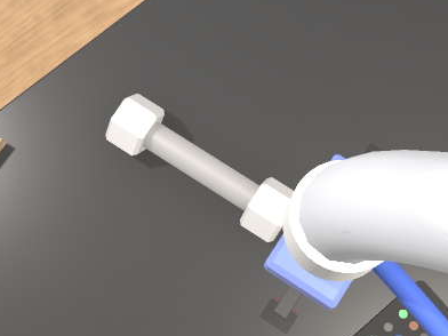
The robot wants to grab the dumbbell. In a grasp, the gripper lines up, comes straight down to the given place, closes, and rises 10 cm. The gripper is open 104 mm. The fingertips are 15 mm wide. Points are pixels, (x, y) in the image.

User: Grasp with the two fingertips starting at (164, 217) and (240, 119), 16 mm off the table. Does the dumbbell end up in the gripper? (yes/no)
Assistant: yes
